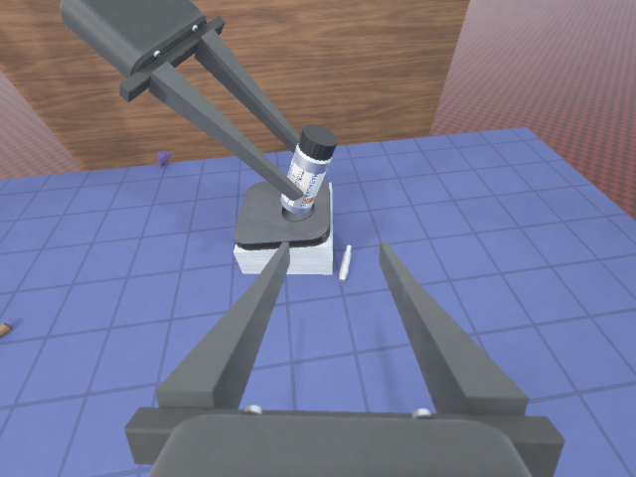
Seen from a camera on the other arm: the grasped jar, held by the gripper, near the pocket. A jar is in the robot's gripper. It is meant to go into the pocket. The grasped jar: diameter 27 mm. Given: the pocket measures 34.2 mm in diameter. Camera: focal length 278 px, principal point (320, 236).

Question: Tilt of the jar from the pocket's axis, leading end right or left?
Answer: left

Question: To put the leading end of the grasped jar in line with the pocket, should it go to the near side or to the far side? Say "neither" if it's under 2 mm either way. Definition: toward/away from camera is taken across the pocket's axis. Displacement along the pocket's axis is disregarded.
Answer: far side
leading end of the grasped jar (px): (295, 204)
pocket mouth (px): (297, 208)
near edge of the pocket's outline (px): (301, 219)
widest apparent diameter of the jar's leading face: 27 px
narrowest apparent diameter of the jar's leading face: 18 px
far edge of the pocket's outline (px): (294, 197)
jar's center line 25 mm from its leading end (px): (303, 181)
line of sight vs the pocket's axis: 47°
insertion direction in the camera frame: [0.14, 0.63, 0.77]
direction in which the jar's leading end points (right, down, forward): [-0.32, 0.62, 0.71]
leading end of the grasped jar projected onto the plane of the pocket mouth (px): (303, 229)
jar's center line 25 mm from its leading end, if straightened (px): (289, 181)
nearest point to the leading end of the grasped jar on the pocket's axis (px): (290, 182)
